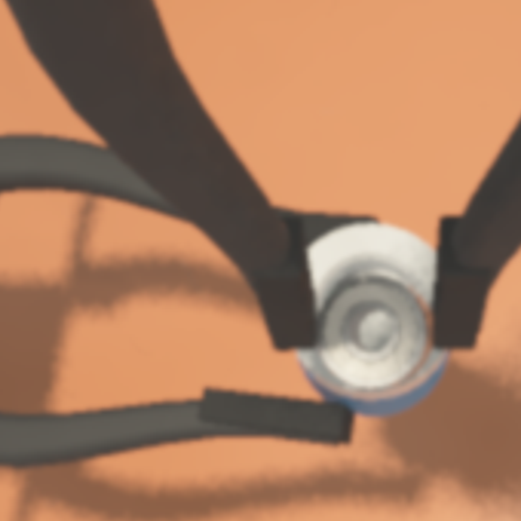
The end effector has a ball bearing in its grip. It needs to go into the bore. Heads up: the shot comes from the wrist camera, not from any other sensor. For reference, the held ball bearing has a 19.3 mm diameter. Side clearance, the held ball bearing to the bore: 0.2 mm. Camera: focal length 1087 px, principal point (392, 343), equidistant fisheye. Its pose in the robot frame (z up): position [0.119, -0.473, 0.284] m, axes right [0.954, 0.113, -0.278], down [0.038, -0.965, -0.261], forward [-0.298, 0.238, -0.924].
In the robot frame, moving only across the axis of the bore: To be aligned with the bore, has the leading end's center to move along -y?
no
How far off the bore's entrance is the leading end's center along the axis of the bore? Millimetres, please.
Can't tell exactly when looking along the axis: roughly 2 to 24 mm. A side view would settle it.
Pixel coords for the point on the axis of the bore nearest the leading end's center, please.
(368, 281)
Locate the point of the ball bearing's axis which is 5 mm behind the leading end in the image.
(373, 331)
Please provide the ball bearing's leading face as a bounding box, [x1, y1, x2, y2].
[326, 277, 434, 387]
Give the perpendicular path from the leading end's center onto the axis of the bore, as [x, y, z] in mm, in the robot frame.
[-2.9, 9.0, 1.0]
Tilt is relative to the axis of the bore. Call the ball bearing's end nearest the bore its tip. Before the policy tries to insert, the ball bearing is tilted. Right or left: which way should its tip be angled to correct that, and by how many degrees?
Left, 13 degrees
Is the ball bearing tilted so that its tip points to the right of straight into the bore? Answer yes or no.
yes
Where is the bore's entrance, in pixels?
(370, 306)
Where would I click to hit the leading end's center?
(379, 332)
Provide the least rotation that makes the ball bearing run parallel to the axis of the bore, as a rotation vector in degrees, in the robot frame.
[-12, 11, 4]
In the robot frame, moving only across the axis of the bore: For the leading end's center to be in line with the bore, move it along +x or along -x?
-x
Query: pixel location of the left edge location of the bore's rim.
(319, 306)
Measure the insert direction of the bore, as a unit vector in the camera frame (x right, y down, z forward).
[0.00, 0.22, 0.98]
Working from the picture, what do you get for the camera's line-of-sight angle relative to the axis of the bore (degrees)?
15
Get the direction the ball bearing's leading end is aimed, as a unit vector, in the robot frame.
[-0.08, 0.24, -0.97]
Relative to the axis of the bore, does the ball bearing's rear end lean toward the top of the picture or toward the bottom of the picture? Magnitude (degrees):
11° down
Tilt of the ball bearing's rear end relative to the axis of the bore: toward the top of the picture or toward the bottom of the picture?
down
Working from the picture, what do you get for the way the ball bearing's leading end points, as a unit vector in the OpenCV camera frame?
[0.22, 0.02, 0.98]
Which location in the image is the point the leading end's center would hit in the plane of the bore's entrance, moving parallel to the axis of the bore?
(380, 353)
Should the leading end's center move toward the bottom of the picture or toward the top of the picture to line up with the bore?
up
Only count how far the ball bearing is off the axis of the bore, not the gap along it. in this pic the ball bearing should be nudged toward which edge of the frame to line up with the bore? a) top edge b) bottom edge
a
